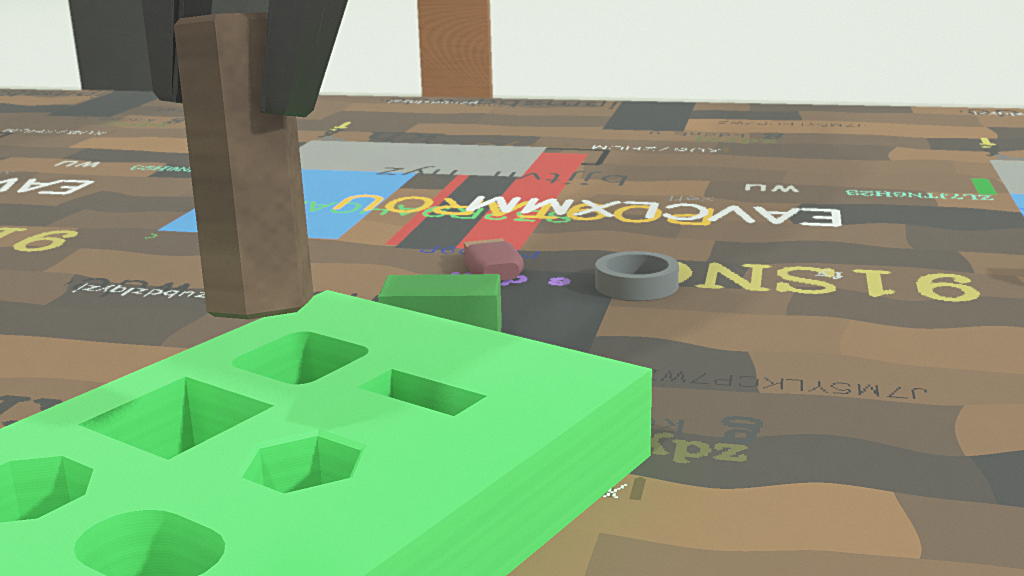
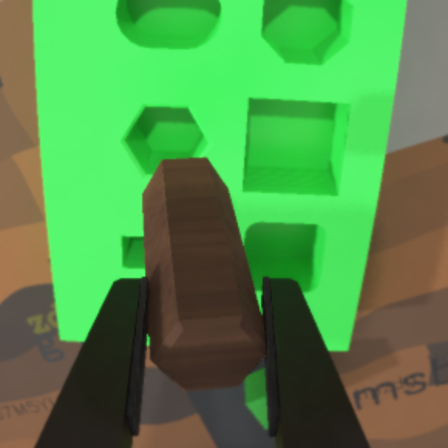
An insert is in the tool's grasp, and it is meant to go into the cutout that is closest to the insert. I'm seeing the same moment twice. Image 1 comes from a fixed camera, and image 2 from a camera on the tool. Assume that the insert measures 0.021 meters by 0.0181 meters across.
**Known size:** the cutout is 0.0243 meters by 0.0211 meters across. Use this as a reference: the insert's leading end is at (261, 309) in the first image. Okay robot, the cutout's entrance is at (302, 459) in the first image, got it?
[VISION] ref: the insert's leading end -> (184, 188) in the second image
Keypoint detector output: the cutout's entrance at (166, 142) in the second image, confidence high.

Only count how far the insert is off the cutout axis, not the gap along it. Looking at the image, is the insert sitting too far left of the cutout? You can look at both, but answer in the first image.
Yes
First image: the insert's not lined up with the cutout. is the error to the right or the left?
to the left
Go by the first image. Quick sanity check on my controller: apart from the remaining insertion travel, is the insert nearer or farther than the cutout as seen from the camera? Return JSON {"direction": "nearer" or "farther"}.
{"direction": "farther"}
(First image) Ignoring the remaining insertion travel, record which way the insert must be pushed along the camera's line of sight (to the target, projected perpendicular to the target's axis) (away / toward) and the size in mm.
Toward, 5.1 mm
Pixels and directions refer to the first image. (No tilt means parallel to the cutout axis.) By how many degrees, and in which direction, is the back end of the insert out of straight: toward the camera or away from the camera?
10.1°, away from the camera
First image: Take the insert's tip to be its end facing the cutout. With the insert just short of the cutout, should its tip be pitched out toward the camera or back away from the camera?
Back away from the camera
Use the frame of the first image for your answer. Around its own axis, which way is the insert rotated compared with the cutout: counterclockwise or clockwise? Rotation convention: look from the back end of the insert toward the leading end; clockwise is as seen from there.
counterclockwise
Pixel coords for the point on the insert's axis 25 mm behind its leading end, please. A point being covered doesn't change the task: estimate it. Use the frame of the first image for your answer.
(248, 179)
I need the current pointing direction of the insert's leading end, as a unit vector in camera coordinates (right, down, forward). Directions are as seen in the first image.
[0.07, 0.98, 0.18]
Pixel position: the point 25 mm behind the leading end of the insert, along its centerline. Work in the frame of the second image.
(194, 252)
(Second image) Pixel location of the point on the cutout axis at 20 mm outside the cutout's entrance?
(159, 170)
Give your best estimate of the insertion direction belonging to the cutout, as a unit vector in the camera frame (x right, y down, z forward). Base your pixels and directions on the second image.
[0.00, -0.46, 0.89]
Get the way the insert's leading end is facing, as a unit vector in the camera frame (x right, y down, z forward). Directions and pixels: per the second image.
[-0.13, -0.56, 0.82]
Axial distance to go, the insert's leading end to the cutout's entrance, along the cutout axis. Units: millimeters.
30.4 mm
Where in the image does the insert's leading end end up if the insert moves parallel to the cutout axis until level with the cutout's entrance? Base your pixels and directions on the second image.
(190, 143)
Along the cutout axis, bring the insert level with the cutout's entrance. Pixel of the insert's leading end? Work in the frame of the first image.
(276, 450)
